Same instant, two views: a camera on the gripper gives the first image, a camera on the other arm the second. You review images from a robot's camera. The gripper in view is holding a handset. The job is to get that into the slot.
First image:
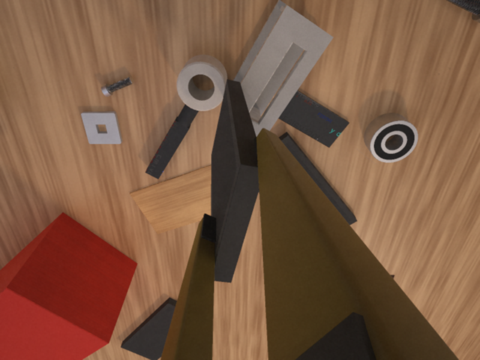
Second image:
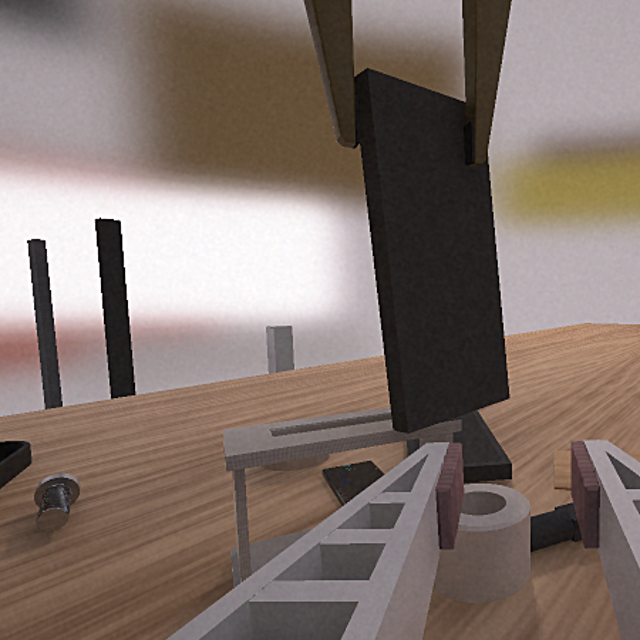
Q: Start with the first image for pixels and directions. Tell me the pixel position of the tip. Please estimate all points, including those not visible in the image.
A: [224, 120]
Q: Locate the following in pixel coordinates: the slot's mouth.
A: [274, 85]
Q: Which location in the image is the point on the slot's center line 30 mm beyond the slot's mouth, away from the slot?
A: [279, 101]
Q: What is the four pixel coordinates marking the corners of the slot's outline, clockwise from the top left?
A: [293, 42], [306, 51], [258, 123], [246, 117]
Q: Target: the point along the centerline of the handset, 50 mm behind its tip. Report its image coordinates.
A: [227, 151]
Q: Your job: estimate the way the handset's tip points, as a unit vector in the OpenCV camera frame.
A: [-0.07, -0.50, 0.86]
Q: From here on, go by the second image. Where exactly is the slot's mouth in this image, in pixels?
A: [351, 421]
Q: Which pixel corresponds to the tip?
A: [457, 413]
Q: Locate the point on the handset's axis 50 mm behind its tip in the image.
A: [444, 285]
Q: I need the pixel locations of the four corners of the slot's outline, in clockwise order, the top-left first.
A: [270, 429], [415, 409], [424, 414], [273, 436]
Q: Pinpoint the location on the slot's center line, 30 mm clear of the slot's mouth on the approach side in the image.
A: [348, 343]
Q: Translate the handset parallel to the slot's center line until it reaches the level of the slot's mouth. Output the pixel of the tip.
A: [457, 418]
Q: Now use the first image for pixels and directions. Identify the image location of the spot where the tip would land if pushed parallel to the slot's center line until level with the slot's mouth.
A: [224, 119]
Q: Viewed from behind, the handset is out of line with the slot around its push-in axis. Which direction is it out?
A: Counterclockwise
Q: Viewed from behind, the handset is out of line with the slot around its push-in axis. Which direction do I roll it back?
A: Clockwise
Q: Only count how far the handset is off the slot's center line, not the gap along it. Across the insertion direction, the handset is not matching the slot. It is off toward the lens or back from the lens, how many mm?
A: Back from the lens, 20.7 mm.
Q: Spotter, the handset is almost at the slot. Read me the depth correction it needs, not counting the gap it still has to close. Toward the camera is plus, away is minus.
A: +20.7 mm
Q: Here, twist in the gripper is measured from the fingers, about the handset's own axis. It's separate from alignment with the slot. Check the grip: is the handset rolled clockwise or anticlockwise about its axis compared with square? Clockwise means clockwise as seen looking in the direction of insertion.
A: anticlockwise
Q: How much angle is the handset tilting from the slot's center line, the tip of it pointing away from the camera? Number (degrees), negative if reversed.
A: +1.8
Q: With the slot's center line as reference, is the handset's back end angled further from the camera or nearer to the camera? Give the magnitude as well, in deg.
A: nearer, 1.8 deg
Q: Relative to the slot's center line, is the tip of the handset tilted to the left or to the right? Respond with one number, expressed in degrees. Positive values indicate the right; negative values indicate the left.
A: -4.6
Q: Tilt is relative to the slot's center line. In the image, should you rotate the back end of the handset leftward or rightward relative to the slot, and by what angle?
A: Leftward, 4.6°
